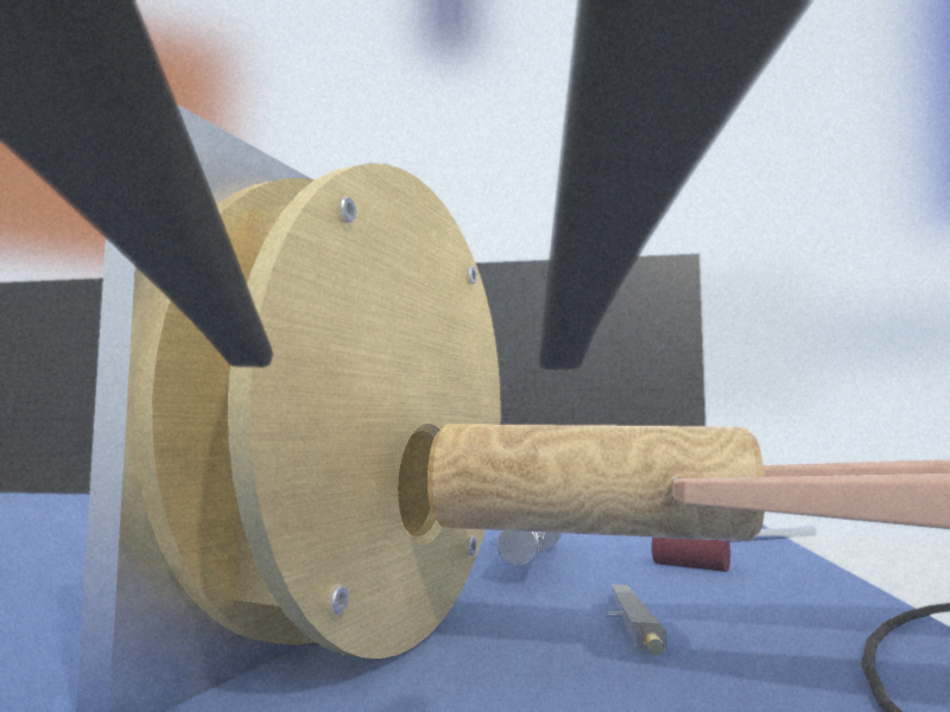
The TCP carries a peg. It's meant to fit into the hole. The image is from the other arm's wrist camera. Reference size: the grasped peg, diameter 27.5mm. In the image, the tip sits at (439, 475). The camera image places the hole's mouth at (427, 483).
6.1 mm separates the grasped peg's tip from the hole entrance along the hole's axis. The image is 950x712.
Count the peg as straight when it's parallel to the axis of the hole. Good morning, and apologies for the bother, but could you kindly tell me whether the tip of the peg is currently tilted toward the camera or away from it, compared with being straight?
Toward
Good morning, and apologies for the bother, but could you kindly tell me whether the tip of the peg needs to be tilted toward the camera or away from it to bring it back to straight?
Away
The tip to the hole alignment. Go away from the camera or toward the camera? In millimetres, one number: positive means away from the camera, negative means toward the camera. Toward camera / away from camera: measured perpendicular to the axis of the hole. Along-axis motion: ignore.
5
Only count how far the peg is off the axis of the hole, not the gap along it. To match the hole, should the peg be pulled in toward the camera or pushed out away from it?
Pushed out
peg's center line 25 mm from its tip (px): (532, 477)
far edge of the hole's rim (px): (450, 483)
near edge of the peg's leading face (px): (427, 474)
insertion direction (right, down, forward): [-0.92, 0.04, 0.39]
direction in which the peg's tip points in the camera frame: [-0.98, 0.01, 0.22]
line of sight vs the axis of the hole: 63°
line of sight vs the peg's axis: 75°
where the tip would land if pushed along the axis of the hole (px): (419, 474)
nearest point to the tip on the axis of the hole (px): (447, 483)
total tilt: 11°
